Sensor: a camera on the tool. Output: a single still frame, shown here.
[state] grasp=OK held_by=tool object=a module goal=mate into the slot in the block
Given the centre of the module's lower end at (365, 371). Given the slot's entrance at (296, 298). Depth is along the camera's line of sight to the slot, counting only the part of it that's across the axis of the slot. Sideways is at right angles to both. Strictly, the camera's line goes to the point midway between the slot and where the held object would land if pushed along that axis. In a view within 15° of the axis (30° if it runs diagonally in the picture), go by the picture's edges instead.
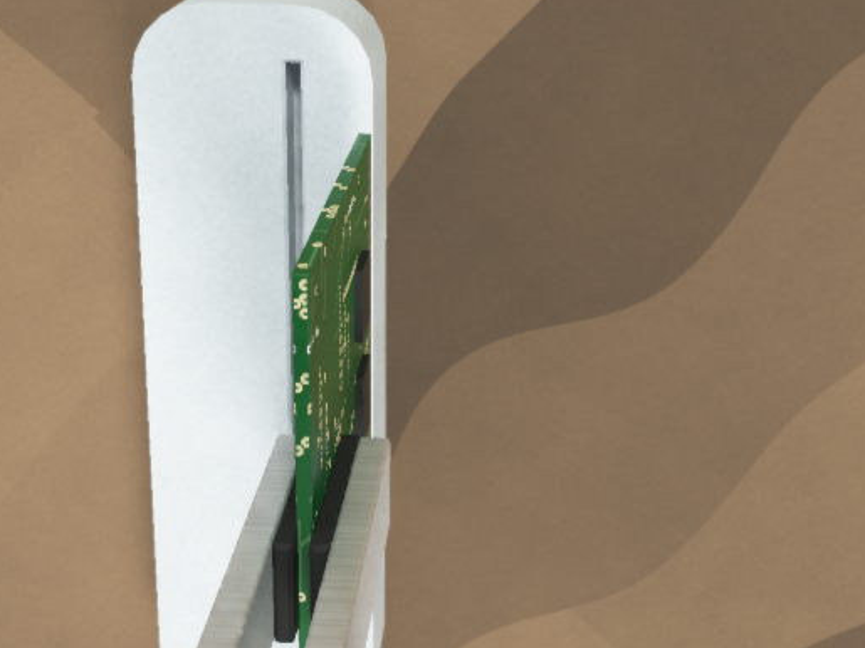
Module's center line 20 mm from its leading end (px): (345, 444)
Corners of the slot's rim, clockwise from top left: (284, 69), (300, 69), (306, 507), (292, 506)
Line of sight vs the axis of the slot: 24 degrees
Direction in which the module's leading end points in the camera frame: [0.03, -0.27, 0.96]
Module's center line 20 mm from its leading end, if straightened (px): (345, 443)
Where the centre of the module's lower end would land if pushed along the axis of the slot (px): (373, 344)
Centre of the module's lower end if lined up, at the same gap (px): (284, 323)

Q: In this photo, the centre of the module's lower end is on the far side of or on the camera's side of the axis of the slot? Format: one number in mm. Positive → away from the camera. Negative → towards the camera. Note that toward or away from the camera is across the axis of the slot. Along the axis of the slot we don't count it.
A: 2.7

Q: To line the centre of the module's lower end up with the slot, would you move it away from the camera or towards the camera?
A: Towards

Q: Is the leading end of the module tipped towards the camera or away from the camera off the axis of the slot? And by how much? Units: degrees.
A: 0 degrees

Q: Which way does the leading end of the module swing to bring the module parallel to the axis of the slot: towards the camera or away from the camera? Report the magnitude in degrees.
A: 0 degrees
